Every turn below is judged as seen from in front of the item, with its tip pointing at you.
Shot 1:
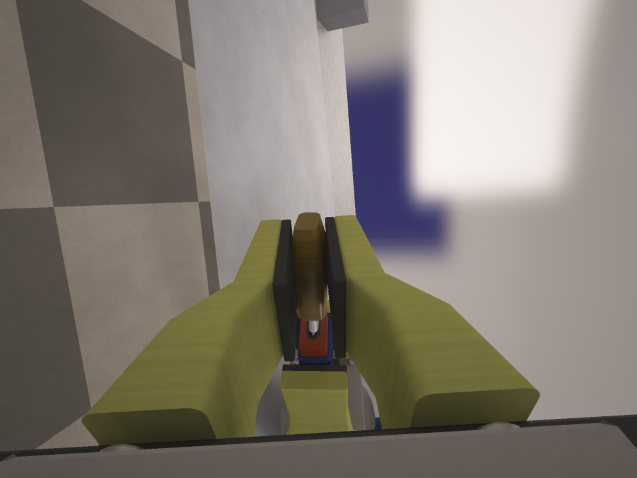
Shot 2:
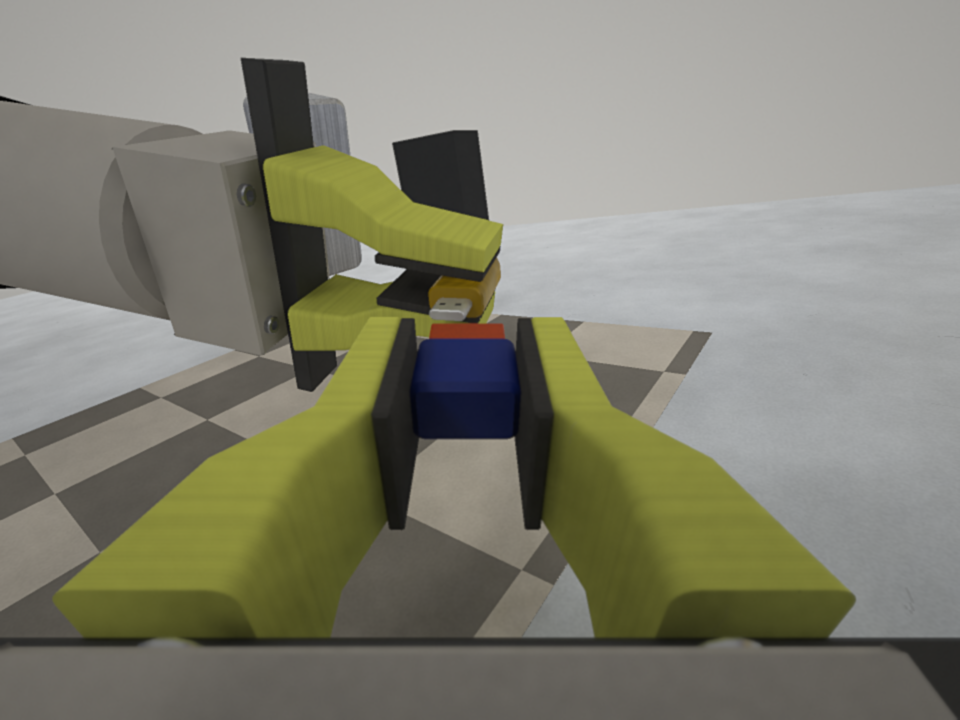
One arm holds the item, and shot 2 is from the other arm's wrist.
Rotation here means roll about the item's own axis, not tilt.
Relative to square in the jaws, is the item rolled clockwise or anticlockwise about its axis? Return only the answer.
Anticlockwise
